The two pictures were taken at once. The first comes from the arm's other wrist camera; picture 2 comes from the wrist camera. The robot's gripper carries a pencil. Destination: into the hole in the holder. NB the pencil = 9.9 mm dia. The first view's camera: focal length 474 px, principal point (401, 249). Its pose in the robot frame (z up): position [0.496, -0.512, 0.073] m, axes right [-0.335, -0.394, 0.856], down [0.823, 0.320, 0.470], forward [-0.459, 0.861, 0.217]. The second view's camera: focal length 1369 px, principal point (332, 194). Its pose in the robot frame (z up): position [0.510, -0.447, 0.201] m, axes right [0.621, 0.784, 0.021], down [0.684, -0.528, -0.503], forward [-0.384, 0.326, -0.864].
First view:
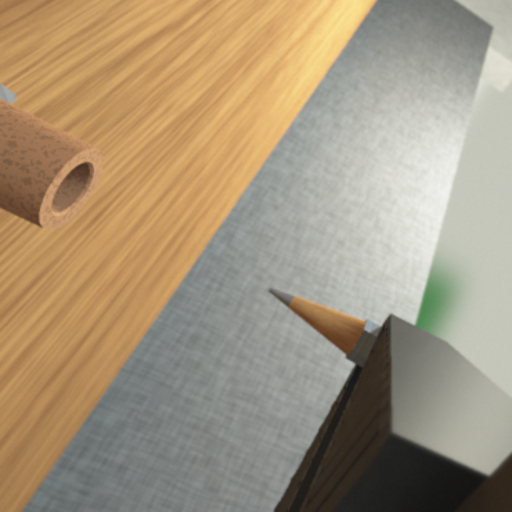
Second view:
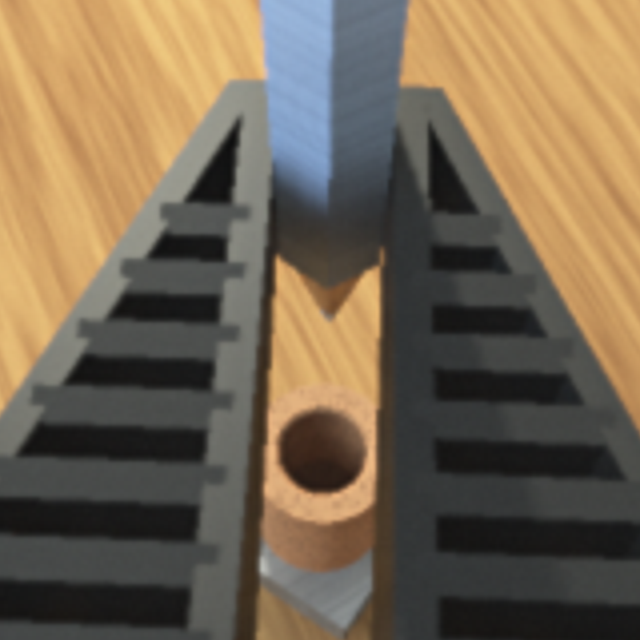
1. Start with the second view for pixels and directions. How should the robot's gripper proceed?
Swing the pencil's back end 7 deg away from the camera, pivoting on its leading end. Move the pencil 1.1 mm away from the camera. Then guide it straight in.
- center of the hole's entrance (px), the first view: (73, 189)
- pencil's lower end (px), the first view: (269, 289)
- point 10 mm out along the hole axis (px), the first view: (122, 213)
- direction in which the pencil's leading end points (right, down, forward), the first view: [-0.85, -0.51, -0.11]
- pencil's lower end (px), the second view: (329, 316)
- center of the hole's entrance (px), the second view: (323, 451)
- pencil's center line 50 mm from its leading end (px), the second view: (334, 82)
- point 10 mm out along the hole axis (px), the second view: (324, 423)
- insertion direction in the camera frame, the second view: [-0.02, 0.50, 0.86]
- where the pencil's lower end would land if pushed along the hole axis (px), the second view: (322, 459)
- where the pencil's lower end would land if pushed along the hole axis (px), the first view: (70, 190)
